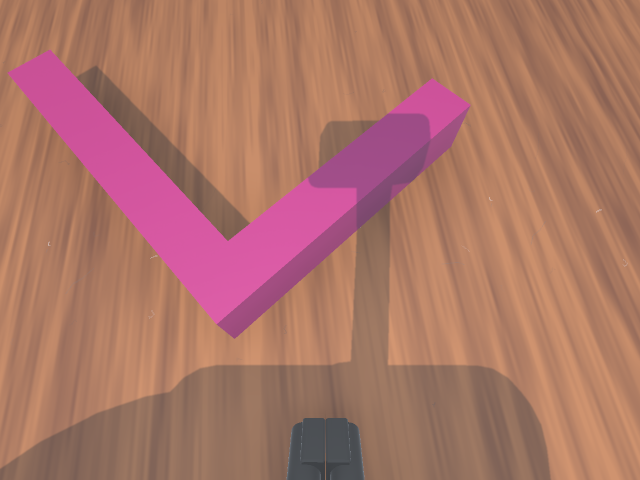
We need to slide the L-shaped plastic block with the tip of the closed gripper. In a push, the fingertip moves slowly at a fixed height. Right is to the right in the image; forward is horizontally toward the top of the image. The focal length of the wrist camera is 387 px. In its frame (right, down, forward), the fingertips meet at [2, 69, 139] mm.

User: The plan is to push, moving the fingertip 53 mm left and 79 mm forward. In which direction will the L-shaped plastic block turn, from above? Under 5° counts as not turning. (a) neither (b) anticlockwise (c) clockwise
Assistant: c

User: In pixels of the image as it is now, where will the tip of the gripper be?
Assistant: [206, 232]

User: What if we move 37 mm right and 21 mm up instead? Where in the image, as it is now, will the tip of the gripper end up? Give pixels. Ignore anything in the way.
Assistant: [444, 433]

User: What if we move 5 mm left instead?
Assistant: [311, 430]

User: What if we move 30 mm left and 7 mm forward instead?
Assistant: [243, 409]
